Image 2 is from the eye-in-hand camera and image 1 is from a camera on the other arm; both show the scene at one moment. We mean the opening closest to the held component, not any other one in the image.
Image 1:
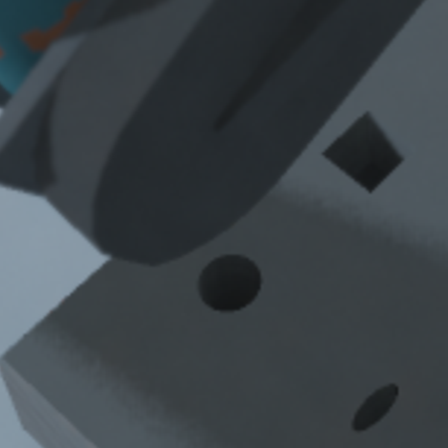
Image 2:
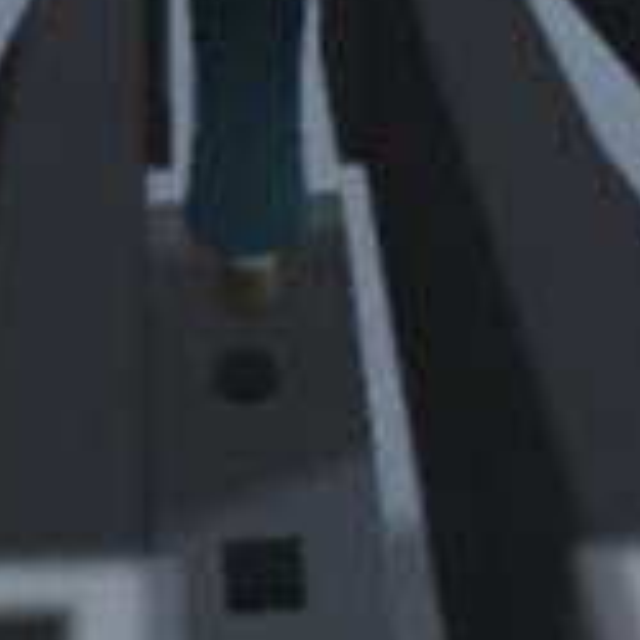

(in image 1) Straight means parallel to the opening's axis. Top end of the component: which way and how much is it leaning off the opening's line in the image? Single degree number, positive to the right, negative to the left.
-12°
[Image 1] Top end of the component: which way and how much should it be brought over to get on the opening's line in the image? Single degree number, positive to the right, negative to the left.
12°
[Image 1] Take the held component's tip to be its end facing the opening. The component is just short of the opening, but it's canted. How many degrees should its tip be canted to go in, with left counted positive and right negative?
+12°
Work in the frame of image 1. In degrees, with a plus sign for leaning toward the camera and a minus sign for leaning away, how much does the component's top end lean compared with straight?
+7°
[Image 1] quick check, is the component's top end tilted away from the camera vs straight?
no
